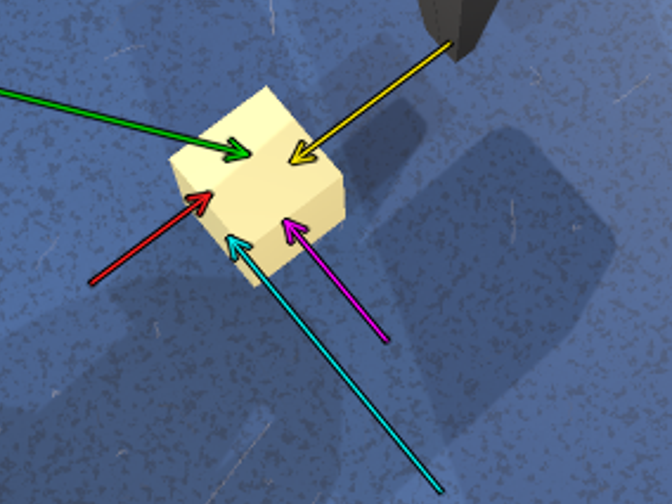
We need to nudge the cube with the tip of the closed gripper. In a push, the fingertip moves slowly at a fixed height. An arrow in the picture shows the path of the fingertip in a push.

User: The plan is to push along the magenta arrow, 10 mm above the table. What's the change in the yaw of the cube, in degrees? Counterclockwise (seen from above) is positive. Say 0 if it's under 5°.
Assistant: 0
